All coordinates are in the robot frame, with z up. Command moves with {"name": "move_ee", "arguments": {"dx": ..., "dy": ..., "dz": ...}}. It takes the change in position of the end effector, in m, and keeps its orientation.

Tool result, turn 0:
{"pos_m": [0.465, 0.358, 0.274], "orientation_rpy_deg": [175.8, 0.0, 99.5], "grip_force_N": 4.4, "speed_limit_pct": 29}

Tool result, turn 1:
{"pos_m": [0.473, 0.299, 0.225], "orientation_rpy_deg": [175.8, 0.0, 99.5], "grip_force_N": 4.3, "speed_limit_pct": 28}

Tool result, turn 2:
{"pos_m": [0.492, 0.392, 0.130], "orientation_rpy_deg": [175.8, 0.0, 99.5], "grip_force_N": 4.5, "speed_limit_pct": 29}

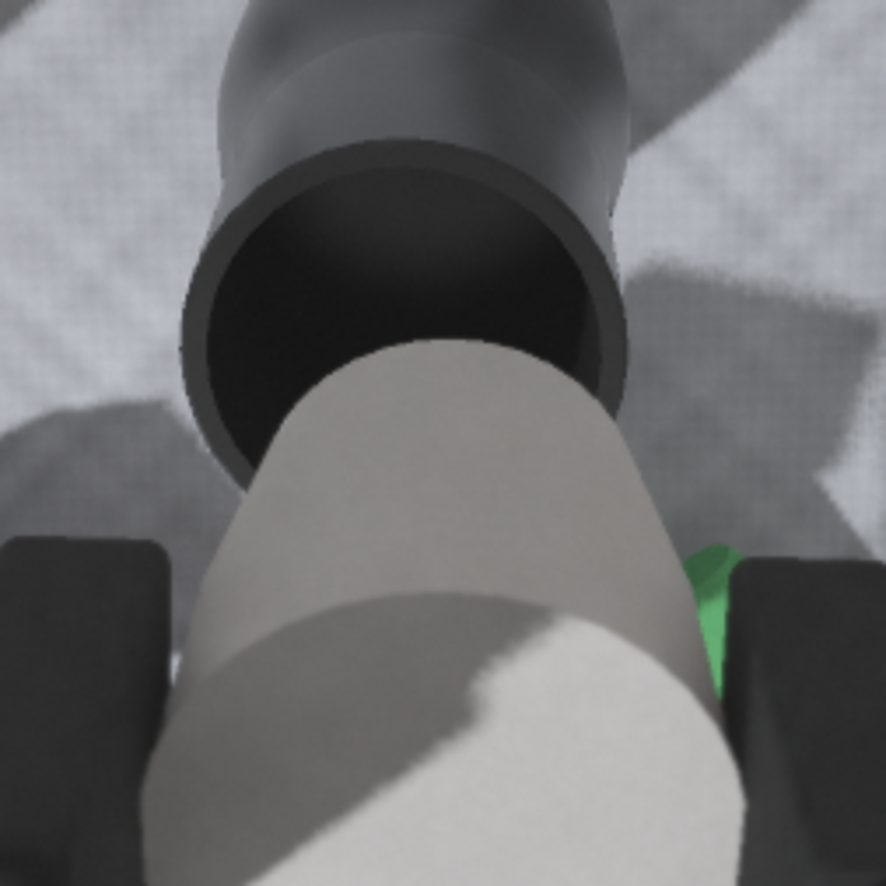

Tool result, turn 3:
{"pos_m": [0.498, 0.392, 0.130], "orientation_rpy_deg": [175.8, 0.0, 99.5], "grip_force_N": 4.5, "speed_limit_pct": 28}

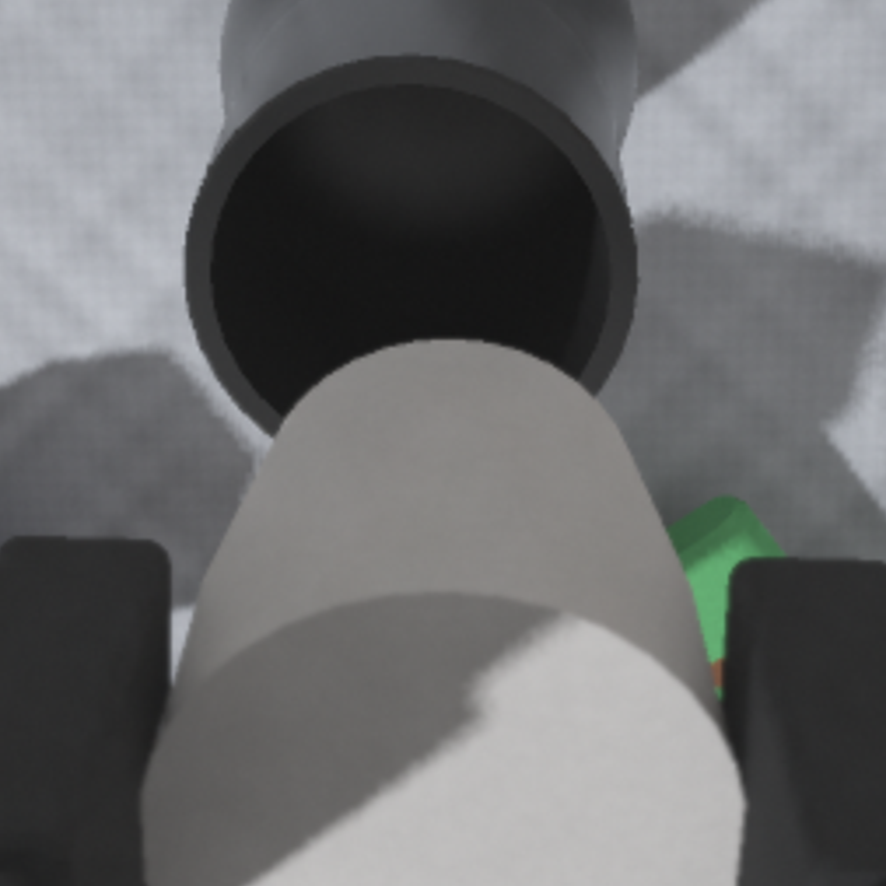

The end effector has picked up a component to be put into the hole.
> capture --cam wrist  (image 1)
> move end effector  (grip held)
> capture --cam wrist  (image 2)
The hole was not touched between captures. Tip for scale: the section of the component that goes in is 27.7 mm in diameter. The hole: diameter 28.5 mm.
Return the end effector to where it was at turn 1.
{"name": "move_ee", "arguments": {"dx": -0.025, "dy": -0.093, "dz": 0.095}}
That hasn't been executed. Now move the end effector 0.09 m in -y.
{"name": "move_ee", "arguments": {"dx": 0.000, "dy": -0.090, "dz": 0.000}}
